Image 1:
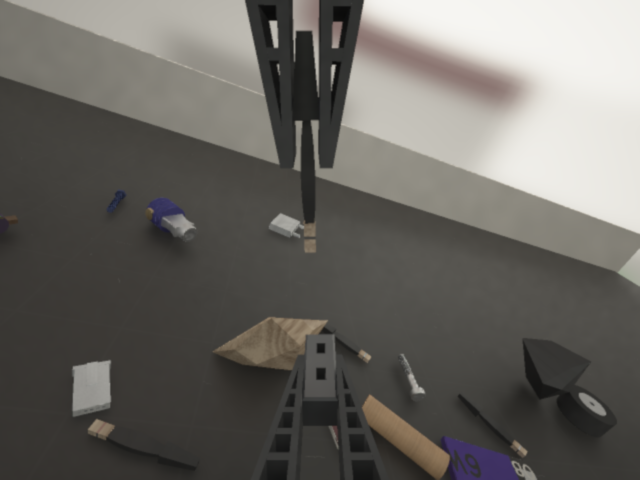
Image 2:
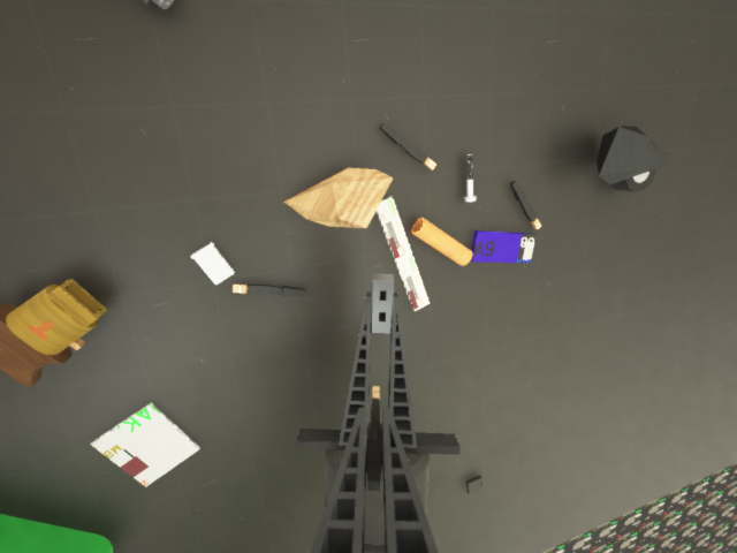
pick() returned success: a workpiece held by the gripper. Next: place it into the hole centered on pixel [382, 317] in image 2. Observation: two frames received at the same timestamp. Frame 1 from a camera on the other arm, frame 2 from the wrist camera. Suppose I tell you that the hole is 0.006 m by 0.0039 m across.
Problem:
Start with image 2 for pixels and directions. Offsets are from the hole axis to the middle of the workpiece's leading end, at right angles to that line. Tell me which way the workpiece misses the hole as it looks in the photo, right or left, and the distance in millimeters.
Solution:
Left, 4 millimeters
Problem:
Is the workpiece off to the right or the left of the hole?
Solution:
It's off to the left.
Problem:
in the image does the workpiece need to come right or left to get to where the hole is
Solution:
right
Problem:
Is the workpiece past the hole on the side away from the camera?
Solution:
Yes
